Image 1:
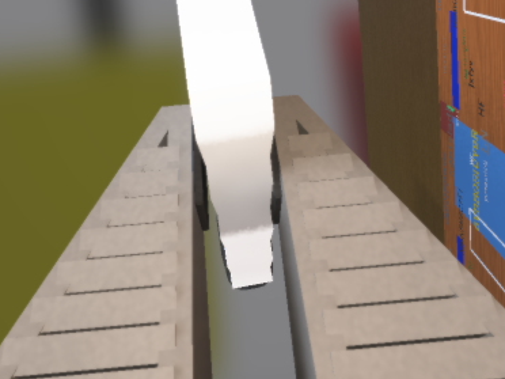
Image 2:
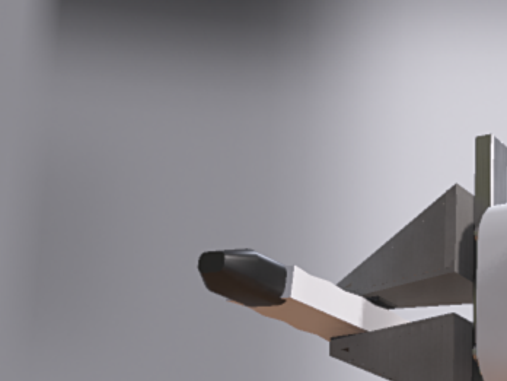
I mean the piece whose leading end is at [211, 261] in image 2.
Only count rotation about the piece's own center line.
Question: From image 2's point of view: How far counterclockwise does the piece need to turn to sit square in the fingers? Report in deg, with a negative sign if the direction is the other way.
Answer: 4.7
